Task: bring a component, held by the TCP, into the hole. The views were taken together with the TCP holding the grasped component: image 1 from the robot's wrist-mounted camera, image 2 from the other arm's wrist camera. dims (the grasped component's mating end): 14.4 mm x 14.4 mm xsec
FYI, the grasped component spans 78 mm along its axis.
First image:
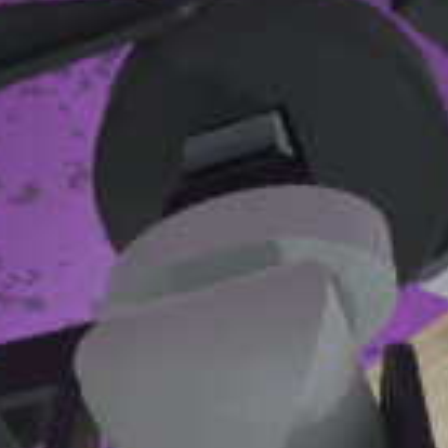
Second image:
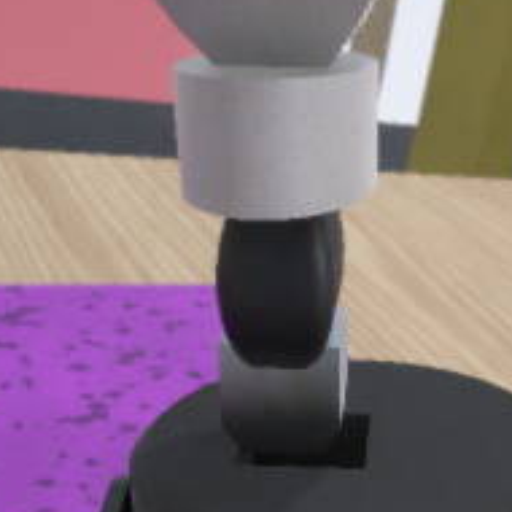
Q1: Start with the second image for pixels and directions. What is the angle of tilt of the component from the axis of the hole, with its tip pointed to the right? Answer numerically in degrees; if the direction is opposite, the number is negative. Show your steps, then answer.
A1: Tip at [288, 435]
30 mm back along its center line: [282, 203]
If it were straight, that would be at [282, 203]
The difference has a component of 0.1 px to the right
At about 8.58 px/mm, that's 0.1 / 8.58 = 0.0 mm
Its rear end leans asin(0.0 / 30) = 0° that way
Final answer: 0
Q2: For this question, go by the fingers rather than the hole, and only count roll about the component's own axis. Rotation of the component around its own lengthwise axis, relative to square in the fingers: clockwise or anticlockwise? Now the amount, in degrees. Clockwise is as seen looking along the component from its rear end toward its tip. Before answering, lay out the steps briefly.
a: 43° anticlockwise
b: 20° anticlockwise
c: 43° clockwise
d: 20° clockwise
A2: Across its tip, its midline runs from [250, 434] to [326, 436]
Square in the fingers, that would run from [254, 428] to [323, 442]
So it's rolled about 20° anticlockwise
Final answer: b
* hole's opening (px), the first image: [252, 163]
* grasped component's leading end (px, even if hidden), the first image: [247, 152]
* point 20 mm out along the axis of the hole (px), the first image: [250, 229]
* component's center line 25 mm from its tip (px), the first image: [245, 236]
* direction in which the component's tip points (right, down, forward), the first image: [0.00, -0.56, 0.83]
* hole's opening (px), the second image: [305, 438]
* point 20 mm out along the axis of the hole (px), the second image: [302, 289]
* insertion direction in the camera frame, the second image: [-0.01, 0.89, 0.45]
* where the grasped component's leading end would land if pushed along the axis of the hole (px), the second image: [288, 437]
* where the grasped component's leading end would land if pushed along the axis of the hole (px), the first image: [247, 151]
